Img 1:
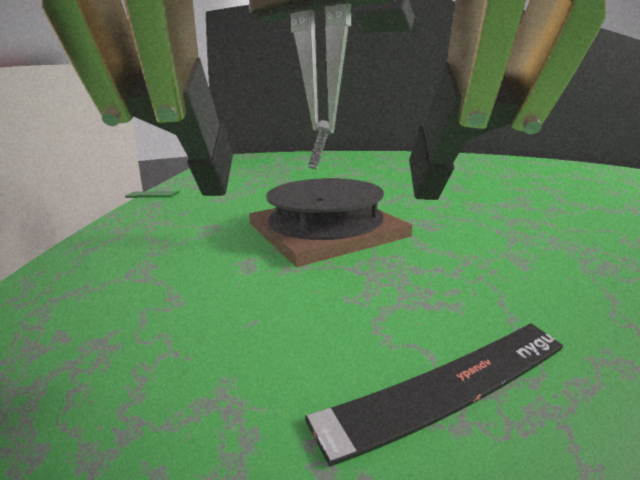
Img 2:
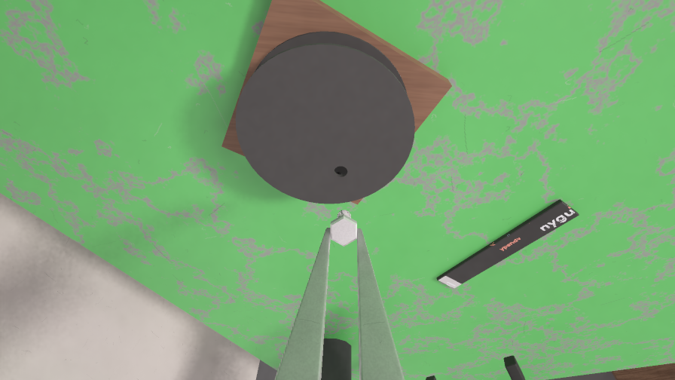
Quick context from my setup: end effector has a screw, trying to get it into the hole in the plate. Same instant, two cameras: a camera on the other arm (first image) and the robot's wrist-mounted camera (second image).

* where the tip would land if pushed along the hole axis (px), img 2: (344, 185)

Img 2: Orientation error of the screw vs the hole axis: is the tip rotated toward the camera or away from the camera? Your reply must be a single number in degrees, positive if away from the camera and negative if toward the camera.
34

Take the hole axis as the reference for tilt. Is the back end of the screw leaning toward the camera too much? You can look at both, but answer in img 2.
Yes
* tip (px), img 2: (344, 216)
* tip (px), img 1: (312, 167)
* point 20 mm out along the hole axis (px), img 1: (317, 175)
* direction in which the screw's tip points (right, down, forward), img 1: [-0.28, 0.95, -0.10]
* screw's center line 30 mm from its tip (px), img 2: (343, 227)

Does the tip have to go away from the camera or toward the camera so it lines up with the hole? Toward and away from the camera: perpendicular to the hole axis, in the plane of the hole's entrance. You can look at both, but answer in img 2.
toward

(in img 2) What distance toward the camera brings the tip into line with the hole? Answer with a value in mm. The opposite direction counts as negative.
10.9
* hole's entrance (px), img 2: (340, 171)
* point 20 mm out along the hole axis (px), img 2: (339, 192)
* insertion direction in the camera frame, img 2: [0.03, -0.64, 0.77]
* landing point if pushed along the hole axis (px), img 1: (313, 203)
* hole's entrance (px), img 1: (318, 199)
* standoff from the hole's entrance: 28.7 mm
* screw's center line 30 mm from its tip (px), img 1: (323, 132)
